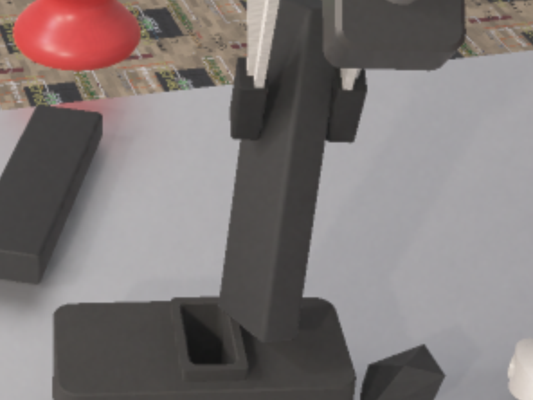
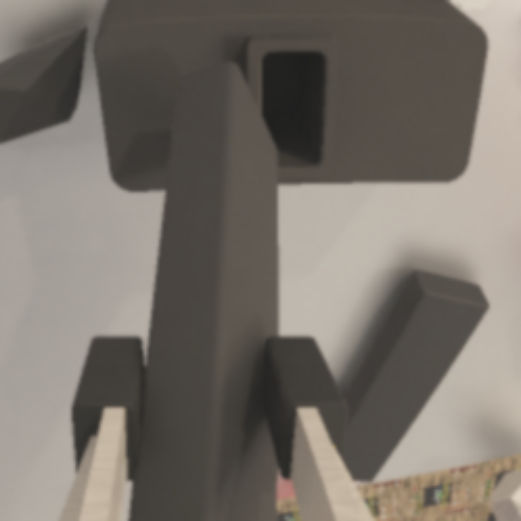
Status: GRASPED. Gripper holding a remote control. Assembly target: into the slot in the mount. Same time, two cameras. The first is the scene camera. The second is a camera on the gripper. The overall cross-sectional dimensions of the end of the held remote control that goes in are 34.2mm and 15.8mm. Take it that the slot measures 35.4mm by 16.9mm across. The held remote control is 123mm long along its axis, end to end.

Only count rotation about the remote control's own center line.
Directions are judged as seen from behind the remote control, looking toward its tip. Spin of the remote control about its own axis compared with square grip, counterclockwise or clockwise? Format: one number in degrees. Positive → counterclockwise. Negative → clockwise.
24
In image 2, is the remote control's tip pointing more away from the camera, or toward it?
Away
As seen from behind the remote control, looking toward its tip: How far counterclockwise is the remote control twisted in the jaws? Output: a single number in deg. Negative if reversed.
24
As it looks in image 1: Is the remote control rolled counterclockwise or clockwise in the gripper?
Counterclockwise
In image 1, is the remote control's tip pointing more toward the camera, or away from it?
Away
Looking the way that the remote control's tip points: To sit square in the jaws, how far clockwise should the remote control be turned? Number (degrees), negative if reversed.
24
